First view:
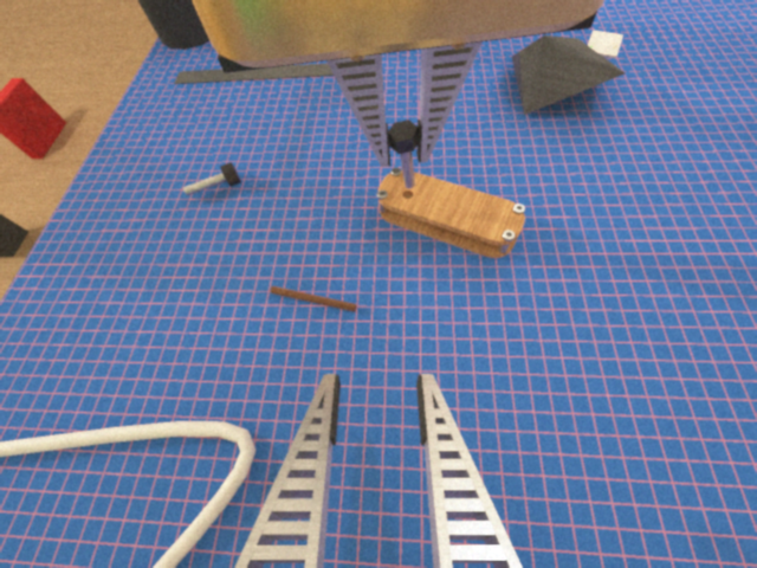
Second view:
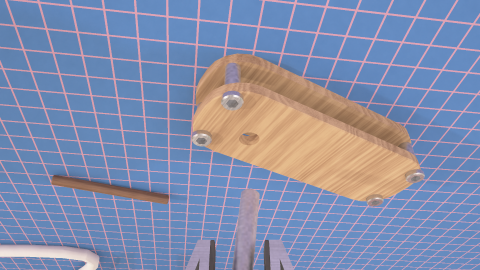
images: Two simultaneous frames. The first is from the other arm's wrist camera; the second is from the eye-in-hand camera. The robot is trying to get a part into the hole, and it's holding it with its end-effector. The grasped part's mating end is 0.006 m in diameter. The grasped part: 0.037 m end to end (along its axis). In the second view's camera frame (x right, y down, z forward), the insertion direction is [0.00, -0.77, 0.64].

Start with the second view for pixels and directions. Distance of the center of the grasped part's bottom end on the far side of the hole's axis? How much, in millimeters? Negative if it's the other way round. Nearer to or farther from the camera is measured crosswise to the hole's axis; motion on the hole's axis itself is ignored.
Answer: +8

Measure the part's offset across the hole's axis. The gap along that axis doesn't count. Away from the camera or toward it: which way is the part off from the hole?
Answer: away

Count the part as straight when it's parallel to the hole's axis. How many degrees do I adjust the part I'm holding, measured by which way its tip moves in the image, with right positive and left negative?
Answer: -6.0°
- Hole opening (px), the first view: (408, 194)
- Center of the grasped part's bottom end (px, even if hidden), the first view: (410, 185)
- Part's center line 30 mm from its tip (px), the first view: (404, 142)
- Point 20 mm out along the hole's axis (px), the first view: (408, 170)
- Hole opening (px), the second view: (249, 139)
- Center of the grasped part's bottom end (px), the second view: (250, 193)
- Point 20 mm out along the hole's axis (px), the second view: (250, 190)
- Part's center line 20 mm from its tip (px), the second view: (244, 252)
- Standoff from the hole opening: 16 mm
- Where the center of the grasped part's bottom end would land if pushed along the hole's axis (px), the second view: (249, 152)
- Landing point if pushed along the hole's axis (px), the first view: (410, 204)

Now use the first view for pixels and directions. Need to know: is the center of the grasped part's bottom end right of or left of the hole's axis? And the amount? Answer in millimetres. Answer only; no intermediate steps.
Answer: Right, 1 mm

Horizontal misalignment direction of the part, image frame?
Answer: right
